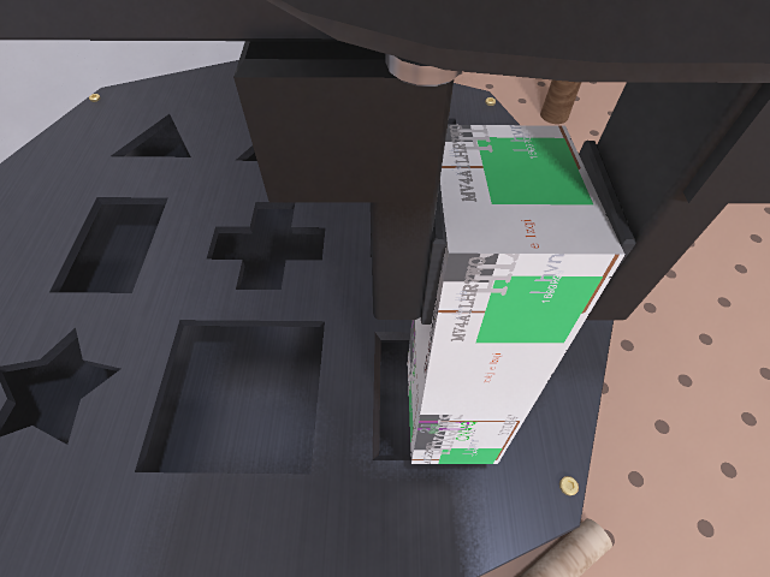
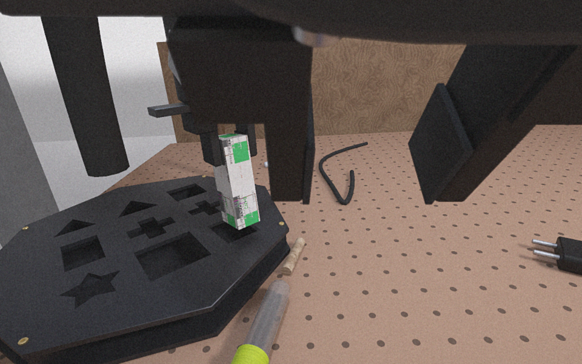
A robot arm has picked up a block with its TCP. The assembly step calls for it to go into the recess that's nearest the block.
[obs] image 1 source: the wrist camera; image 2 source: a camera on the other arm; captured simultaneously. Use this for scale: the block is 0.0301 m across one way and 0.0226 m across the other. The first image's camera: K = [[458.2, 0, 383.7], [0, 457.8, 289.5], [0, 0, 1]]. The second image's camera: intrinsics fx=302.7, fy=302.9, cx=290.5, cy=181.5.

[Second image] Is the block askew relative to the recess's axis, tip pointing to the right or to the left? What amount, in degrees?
2° right
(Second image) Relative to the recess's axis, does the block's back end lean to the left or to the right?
Left
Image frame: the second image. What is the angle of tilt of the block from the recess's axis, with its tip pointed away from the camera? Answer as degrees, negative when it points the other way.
-5
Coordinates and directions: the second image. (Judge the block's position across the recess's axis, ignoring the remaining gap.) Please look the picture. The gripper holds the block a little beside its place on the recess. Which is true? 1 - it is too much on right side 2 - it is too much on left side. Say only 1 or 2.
1
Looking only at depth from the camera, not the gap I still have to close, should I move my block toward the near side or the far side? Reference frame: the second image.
Toward the far side.
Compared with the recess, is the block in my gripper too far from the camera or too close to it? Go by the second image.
It's too close to the camera.
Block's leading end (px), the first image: (449, 410)
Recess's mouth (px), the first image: (428, 391)
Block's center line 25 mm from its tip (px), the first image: (462, 365)
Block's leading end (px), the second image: (241, 220)
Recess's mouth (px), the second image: (233, 227)
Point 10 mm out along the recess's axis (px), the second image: (232, 218)
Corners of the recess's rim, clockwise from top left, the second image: (210, 226), (237, 215), (257, 229), (228, 242)
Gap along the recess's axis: 10 mm
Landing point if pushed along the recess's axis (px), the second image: (242, 229)
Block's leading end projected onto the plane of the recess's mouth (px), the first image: (445, 421)
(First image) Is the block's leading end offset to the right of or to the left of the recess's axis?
Right
